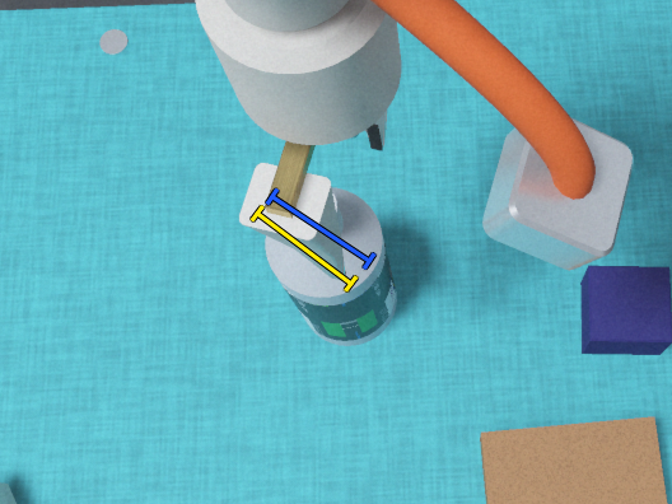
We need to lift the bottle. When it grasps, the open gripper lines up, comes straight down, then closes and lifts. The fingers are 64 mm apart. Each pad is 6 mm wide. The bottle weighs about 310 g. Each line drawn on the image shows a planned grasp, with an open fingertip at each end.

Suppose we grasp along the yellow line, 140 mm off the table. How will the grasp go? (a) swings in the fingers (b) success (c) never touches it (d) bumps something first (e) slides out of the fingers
e
